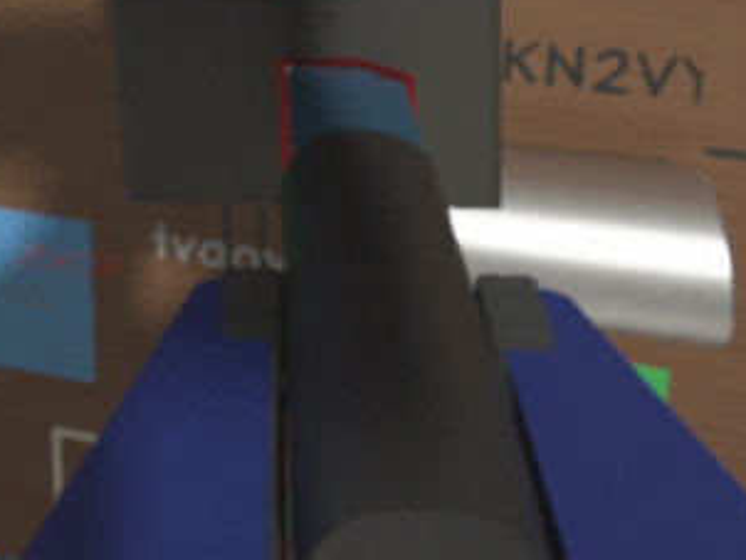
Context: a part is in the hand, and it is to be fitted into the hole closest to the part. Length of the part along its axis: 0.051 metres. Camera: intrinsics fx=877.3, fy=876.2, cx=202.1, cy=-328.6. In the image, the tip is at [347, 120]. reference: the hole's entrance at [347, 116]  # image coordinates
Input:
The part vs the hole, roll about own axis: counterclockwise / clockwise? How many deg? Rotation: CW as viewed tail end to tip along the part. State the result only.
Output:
0°
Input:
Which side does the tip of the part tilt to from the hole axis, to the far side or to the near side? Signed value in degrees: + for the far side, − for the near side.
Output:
4
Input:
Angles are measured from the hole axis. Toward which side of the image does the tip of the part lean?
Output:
Left
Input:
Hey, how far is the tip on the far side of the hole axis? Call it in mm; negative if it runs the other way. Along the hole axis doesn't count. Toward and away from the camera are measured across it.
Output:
-0.1
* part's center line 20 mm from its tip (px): [367, 248]
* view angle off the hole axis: 37°
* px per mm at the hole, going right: 8.5
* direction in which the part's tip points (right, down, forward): [0.07, -0.10, 0.99]
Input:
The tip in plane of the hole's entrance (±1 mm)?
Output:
yes
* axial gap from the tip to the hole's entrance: 0.6 mm
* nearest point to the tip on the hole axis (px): [347, 120]
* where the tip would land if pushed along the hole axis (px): [346, 116]
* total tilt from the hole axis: 4°
